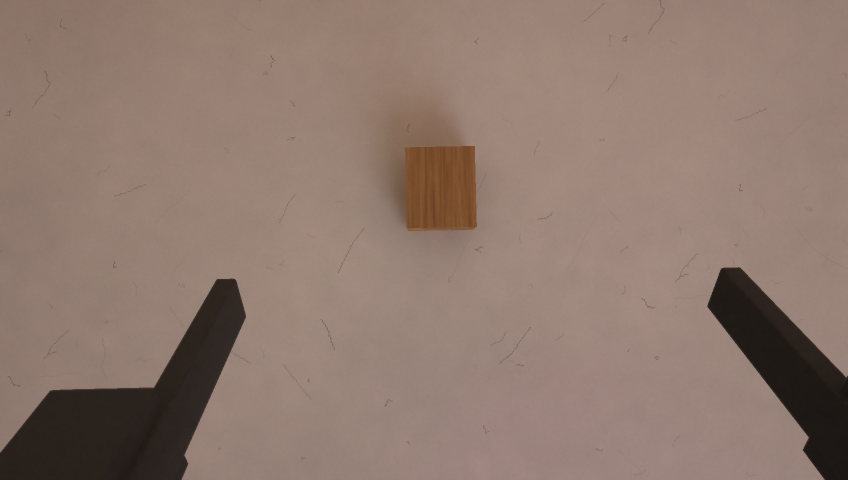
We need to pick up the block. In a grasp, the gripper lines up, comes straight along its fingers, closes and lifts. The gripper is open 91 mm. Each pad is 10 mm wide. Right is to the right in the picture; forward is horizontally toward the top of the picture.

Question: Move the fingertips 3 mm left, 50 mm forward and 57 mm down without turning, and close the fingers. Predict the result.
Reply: The fingers miss it, and close on air.

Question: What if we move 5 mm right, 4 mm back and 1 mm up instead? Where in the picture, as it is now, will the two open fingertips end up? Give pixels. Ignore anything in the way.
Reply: (267, 316) and (741, 305)

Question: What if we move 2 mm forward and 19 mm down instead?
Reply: (273, 280) and (663, 271)
